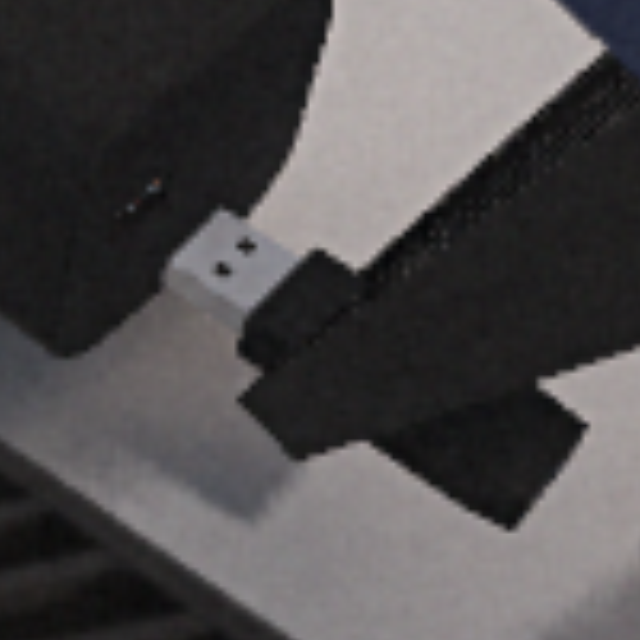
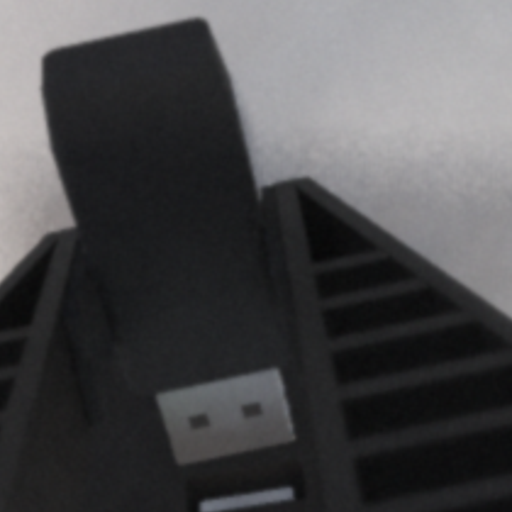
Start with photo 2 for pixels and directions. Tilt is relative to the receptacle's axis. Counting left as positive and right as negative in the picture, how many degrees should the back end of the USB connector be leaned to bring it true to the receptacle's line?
-3°

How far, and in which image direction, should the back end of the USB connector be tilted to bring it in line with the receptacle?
3° to the right

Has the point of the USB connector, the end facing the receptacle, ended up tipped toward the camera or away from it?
Toward the camera

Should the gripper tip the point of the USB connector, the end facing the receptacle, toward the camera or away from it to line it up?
Away from it
